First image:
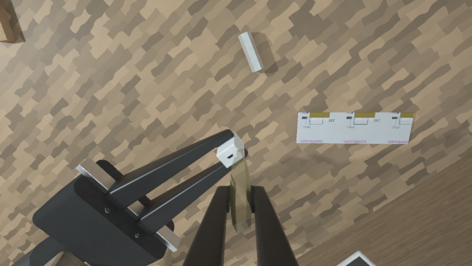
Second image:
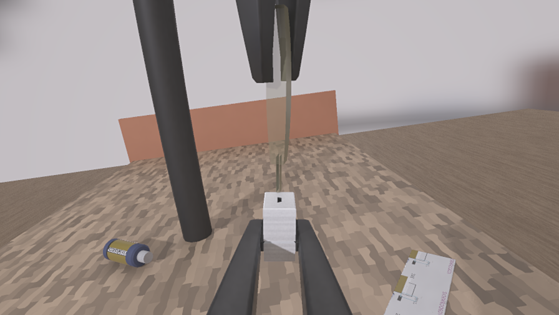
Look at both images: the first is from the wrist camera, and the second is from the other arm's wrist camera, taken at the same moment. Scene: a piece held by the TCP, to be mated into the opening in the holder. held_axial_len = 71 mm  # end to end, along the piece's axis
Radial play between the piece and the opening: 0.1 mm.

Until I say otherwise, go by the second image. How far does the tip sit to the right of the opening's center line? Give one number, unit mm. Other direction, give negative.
0

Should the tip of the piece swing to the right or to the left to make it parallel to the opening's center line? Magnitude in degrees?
0°

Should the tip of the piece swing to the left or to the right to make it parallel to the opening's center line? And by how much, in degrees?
0°

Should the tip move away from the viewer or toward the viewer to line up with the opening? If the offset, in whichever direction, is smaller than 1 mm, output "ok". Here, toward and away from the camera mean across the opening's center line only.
Toward

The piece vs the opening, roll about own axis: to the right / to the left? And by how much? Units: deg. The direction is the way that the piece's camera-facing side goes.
Can't tell exactly from this view: somewhere between 27° left and 11° right. I'd look again from closer, or from another side.

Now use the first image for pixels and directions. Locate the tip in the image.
(239, 150)

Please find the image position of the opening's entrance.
(230, 156)

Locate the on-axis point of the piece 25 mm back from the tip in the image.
(240, 169)

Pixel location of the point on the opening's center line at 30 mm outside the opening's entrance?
(229, 181)

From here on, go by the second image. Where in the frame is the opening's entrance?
(279, 199)

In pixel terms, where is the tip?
(279, 191)

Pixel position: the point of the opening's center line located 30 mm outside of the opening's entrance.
(279, 125)

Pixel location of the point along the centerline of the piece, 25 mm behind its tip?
(279, 133)

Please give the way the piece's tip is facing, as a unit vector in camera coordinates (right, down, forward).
[0.00, 0.96, 0.29]

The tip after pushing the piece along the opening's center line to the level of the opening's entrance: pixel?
(279, 191)

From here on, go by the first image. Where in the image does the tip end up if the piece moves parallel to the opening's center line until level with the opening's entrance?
(239, 150)
